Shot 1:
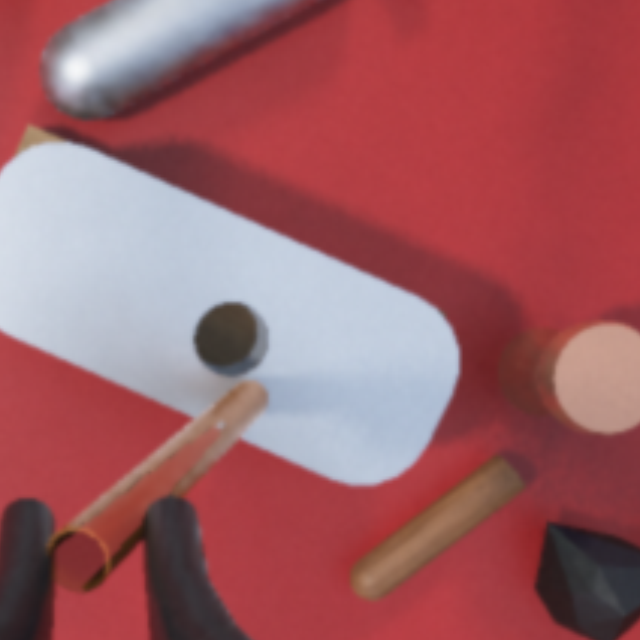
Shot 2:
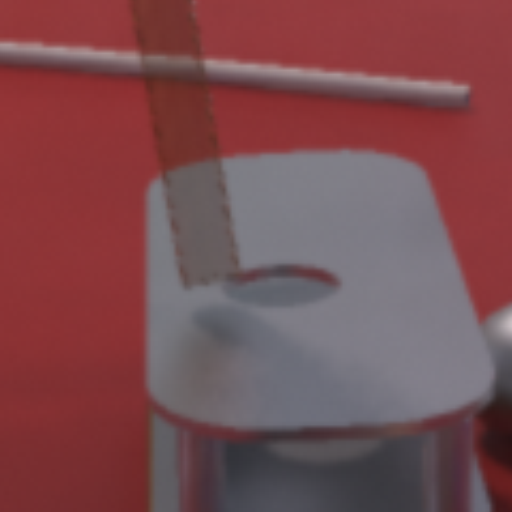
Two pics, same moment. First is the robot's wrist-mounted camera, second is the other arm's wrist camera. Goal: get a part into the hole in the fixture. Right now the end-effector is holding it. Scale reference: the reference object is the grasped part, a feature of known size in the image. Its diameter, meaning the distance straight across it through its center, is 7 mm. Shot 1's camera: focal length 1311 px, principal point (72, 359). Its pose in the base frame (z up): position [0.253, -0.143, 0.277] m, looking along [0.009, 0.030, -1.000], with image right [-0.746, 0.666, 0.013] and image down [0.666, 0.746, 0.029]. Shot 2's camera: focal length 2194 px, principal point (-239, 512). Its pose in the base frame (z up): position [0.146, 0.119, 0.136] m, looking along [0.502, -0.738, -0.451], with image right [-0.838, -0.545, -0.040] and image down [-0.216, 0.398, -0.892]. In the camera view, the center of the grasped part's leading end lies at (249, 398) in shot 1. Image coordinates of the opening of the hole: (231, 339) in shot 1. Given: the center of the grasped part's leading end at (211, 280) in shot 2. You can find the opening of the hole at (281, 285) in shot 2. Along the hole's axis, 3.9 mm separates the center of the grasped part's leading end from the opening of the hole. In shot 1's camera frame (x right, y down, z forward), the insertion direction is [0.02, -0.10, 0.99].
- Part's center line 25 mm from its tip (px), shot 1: (224, 422)
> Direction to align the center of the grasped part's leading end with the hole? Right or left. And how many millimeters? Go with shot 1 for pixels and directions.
Left, 3.0 mm
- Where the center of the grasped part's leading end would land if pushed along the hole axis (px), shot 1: (247, 396)
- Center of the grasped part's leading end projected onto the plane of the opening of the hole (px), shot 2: (212, 311)
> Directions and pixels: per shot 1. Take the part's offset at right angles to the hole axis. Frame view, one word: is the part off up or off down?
down
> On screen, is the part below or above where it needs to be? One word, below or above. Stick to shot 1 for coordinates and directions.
below
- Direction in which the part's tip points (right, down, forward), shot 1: [0.29, -0.13, 0.95]
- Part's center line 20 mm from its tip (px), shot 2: (180, 109)
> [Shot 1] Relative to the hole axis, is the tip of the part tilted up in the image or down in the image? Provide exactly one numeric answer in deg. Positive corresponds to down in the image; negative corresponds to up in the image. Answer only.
-2
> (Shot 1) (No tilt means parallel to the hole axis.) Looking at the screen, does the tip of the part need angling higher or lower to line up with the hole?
Lower
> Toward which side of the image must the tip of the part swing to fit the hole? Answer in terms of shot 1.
Left
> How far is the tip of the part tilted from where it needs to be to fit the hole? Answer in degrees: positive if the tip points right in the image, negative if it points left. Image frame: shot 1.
+16°
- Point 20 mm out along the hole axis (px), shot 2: (278, 123)
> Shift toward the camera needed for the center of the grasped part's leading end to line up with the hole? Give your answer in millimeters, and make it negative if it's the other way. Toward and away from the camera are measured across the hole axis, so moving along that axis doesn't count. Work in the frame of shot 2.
-7.3
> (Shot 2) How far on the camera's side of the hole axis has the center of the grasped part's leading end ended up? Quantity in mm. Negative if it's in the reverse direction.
7.3
